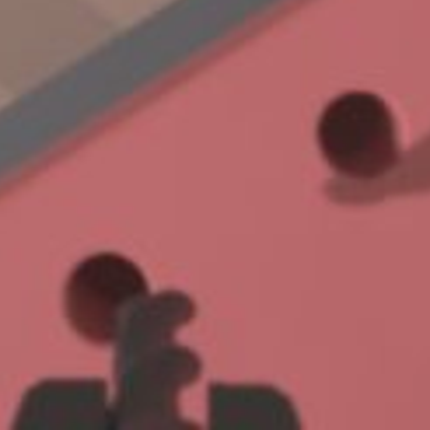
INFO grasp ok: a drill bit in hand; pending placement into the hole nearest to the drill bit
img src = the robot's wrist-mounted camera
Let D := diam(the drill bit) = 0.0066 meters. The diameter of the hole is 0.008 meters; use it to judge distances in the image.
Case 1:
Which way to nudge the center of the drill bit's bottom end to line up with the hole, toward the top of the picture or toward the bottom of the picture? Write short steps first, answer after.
Leading end at x=157, y=311, hole at x=108, y=298
Gap along the axis ≈ 15.3 mm
Pushed straight in, it lands at x=157, y=271
Its miss has a component of 27.4 px toward the top of the picture
Scale that way ≈ 11.64 px/mm
Offset = 27.4 / 11.64 = 2.4 mm
Final answer: Down
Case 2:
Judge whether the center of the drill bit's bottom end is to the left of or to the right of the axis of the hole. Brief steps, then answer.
Leading end at x=157, y=311, hole at x=108, y=298
Gap along the axis ≈ 15.3 mm
Pushed straight in, it lands at x=157, y=271
Its miss has a component of 49.5 px right
Scale that way ≈ 10.78 px/mm
Offset = 49.5 / 10.78 = 4.6 mm
Final answer: Right
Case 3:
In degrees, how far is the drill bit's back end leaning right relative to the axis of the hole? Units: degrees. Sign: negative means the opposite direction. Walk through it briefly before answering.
Leading end at x=157, y=311
20 mm back along its center line: x=157, y=381
If it were straight, that would be at x=157, y=381
The difference has a component of 0.0 px left
At about 14.38 px/mm, that's 0.0 / 14.38 = 0.0 mm
Its back end leans asin(0.0 / 20) = 0° that way
Final answer: 0
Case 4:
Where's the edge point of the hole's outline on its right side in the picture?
x=151, y=299
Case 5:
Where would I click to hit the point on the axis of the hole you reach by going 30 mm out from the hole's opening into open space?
x=94, y=395
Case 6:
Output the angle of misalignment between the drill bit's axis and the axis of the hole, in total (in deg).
0 deg
